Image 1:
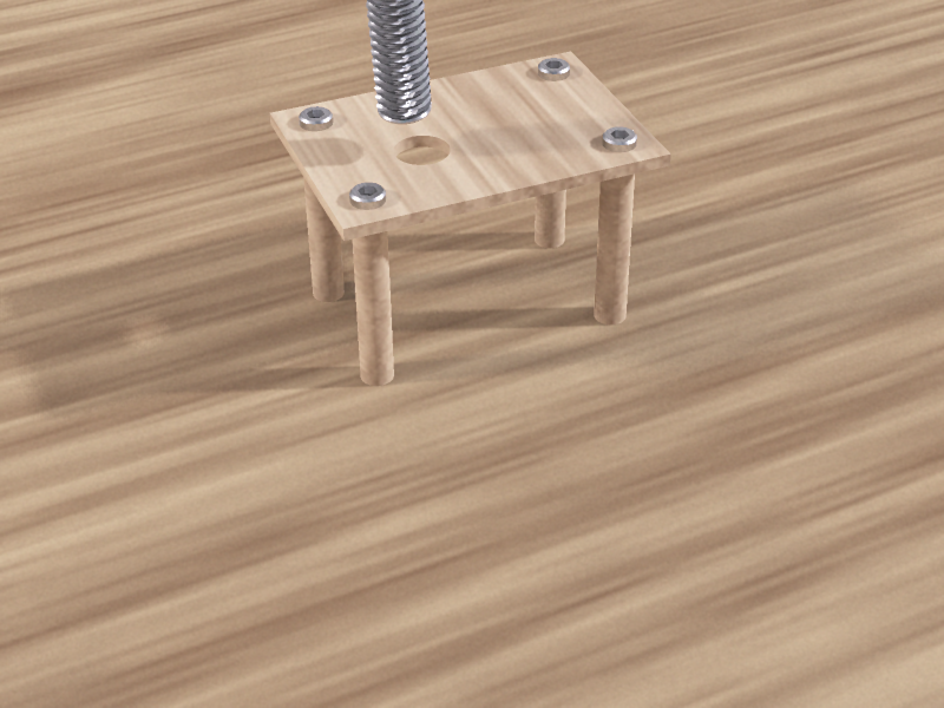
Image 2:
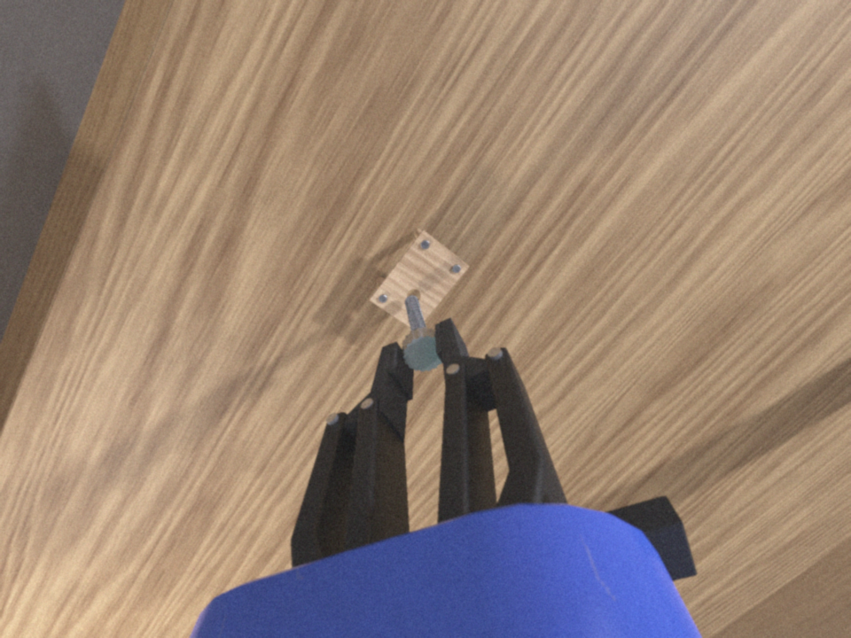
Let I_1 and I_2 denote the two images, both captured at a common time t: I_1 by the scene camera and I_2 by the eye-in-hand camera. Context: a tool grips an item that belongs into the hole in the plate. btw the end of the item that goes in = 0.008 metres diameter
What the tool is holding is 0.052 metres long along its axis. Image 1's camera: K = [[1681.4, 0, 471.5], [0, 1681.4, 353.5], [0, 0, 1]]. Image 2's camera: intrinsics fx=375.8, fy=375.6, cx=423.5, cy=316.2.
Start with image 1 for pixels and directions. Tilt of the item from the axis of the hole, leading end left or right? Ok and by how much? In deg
3 deg right
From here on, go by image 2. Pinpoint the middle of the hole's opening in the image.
[413, 295]
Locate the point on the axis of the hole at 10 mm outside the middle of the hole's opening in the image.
[415, 302]
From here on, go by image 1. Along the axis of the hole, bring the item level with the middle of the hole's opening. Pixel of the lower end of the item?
[406, 149]
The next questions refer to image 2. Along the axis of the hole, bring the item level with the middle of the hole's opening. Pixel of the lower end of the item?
[410, 297]
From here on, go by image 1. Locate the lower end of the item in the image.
[404, 109]
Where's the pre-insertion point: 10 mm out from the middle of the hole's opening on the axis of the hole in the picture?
[420, 88]
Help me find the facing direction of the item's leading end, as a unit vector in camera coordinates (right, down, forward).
[0.05, 0.74, 0.67]
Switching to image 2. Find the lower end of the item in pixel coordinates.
[411, 301]
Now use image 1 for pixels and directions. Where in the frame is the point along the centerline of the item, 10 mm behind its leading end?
[399, 49]
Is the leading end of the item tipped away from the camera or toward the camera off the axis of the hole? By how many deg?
4 deg away
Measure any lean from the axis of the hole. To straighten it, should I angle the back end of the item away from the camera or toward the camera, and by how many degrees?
Away from the camera, 4 degrees
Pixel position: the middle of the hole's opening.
[421, 150]
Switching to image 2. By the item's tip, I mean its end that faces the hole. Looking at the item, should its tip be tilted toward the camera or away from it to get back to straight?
away
